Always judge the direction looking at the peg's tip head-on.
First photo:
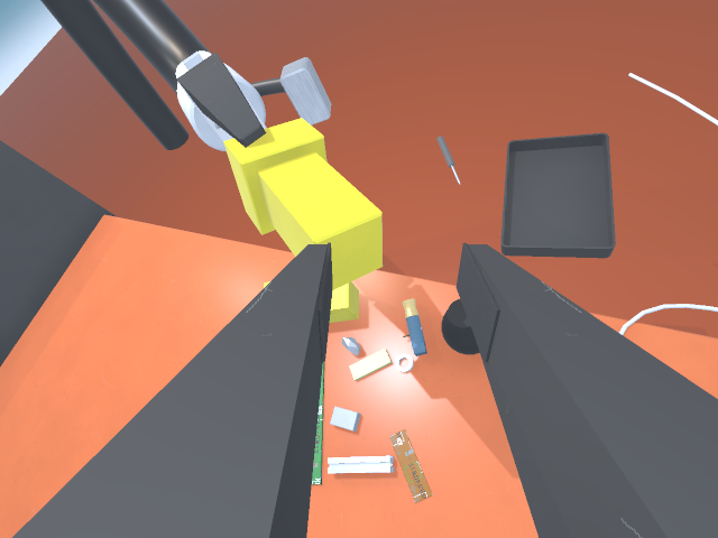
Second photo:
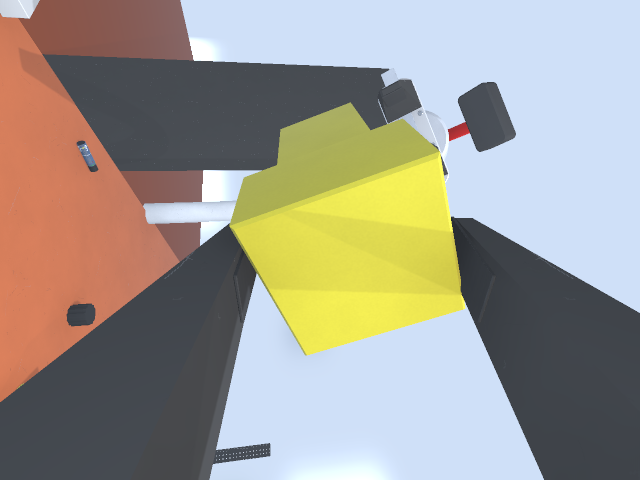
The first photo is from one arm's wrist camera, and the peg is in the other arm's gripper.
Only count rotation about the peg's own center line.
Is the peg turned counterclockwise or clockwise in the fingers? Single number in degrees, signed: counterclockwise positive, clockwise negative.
-19
